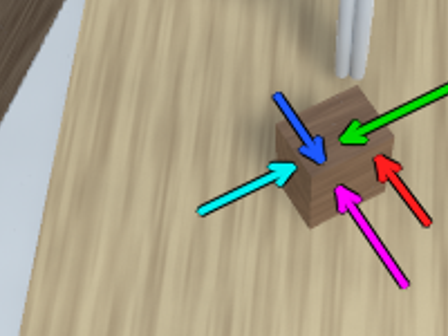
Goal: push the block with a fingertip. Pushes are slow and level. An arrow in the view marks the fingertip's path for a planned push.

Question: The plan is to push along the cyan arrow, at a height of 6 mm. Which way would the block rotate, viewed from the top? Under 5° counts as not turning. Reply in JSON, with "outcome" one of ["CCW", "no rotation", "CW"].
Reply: {"outcome": "CW"}

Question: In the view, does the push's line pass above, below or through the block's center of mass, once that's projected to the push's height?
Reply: Above it

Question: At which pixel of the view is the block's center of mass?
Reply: (332, 159)

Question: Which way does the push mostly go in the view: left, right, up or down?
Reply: right

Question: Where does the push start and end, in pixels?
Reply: From (201, 211) to (291, 166)
